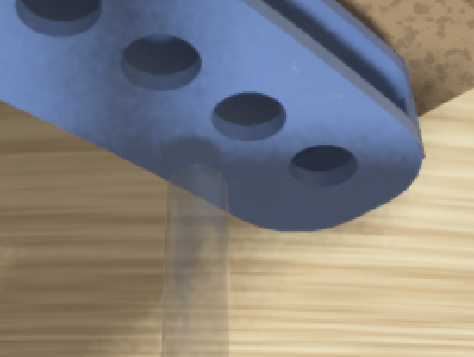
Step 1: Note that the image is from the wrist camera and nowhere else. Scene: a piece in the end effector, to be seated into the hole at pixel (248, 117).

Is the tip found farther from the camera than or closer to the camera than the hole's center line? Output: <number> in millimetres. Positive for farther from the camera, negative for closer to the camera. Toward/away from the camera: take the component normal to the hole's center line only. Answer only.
5.1
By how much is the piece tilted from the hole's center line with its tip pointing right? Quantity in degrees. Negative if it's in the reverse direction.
0
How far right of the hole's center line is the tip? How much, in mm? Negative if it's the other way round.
-7.2
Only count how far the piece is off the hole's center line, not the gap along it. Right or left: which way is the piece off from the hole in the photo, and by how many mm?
Left, 7.2 mm
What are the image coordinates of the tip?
(197, 171)
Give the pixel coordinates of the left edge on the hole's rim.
(211, 118)
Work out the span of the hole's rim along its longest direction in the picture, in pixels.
75 px
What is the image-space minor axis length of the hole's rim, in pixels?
49 px
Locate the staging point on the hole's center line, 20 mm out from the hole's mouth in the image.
(254, 237)
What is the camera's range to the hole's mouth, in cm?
11.0 cm
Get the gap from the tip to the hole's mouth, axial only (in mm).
5.3 mm
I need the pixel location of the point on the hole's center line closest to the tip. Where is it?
(250, 146)
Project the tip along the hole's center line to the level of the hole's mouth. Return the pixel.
(197, 142)
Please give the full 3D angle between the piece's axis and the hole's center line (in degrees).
0 degrees
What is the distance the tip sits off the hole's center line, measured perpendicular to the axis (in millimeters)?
8.8 mm
